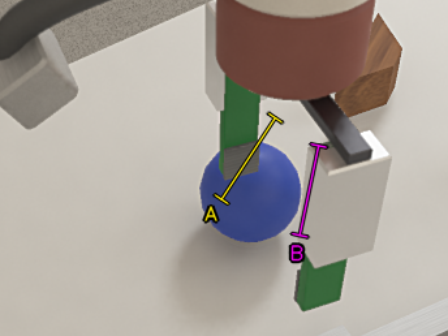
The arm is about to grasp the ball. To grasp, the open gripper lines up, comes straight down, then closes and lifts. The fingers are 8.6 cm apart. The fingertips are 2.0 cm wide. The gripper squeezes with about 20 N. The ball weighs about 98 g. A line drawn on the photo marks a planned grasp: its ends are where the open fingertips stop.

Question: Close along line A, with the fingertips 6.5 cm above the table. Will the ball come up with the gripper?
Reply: No.
